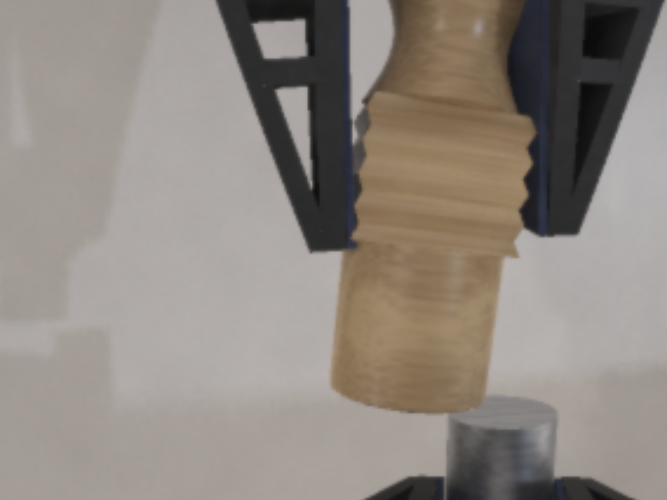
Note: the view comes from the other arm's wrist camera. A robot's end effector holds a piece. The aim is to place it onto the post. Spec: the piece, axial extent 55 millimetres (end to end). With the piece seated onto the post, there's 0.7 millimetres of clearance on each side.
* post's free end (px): (502, 411)
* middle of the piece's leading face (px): (407, 390)
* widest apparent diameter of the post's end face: 111 px
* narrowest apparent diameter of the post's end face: 33 px
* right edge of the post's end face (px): (557, 411)
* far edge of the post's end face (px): (499, 395)
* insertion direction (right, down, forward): [-0.02, 0.98, 0.22]
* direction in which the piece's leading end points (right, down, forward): [-0.13, 0.97, 0.19]
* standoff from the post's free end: 5 mm
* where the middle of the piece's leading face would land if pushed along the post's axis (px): (407, 426)
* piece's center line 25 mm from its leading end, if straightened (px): (407, 203)

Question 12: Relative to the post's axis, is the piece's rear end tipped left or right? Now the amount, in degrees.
6.3° right

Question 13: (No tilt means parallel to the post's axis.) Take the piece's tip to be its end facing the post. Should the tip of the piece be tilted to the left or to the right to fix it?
The tip should be tilted to the right.

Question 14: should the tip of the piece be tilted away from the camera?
yes

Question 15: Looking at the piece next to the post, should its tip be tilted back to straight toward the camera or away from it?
Its tip should be tilted back away from the camera.

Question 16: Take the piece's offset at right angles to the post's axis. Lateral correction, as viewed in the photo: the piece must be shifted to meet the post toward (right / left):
Right

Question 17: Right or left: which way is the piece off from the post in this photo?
It's off to the left.

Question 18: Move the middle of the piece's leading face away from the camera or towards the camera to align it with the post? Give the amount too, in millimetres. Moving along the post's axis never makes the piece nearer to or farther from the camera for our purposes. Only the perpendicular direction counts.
8 mm away

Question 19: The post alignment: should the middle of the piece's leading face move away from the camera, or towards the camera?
away
